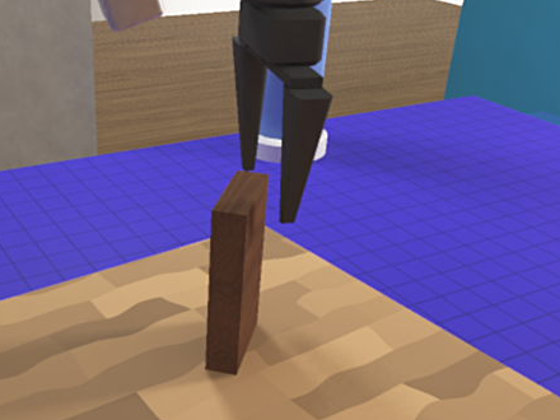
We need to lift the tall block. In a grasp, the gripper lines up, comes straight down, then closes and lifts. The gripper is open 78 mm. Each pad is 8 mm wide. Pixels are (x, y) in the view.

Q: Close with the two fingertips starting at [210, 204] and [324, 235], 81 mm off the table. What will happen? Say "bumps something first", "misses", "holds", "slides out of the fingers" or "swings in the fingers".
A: holds
